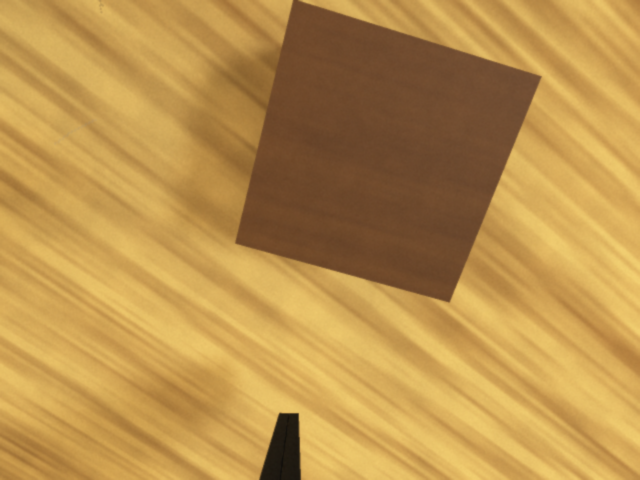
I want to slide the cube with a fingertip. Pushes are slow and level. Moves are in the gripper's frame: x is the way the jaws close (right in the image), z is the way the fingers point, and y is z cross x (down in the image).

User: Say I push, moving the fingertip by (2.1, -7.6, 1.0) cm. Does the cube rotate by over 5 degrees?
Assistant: No
